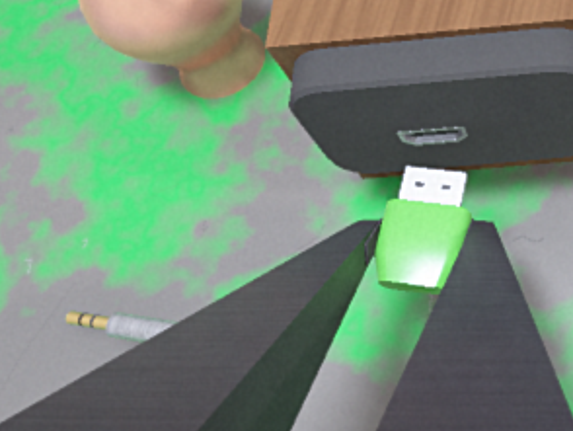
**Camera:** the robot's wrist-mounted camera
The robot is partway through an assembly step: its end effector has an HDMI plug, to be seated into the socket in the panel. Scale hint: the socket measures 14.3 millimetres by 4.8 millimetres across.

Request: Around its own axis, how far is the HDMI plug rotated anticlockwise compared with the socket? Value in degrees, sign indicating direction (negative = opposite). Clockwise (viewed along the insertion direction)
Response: -5
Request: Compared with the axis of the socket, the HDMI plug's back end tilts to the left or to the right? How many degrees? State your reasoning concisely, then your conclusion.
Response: Tip at (438, 173)
20 mm back along its center line: (420, 253)
If it were straight, that would be at (434, 252)
The difference has a component of 14.3 px to the left
At about 4.56 px/mm, that's 14.3 / 4.56 = 3.1 mm
Its back end leans asin(3.1 / 20) = 9° that way, so its tip points to the right
So: left, 9 degrees
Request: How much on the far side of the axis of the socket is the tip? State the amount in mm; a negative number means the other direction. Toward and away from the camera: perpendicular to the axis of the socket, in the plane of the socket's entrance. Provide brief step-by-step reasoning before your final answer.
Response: Tip at (438, 173), socket at (433, 136)
Gap along the axis ≈ 10.2 mm
Pushed straight in, it lands at (439, 135)
Its miss has a component of 0.9 px nearer to the camera
Scale that way ≈ 2.12 px/mm
Offset = 0.9 / 2.12 = 0.4 mm
So: -0.4
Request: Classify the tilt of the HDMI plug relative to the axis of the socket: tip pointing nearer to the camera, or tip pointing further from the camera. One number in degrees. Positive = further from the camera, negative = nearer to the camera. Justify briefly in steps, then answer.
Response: If it were straight, the HDMI plug would be seen about 62° from end-on
It's seen about 67° from end-on
Its back end leans 67 - 62 = 5° further from the camera, so its tip points nearer to the camera
So: -5
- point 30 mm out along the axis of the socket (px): (428, 251)
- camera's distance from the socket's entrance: 19.2 cm
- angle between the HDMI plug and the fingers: 46 degrees
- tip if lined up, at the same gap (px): (432, 173)
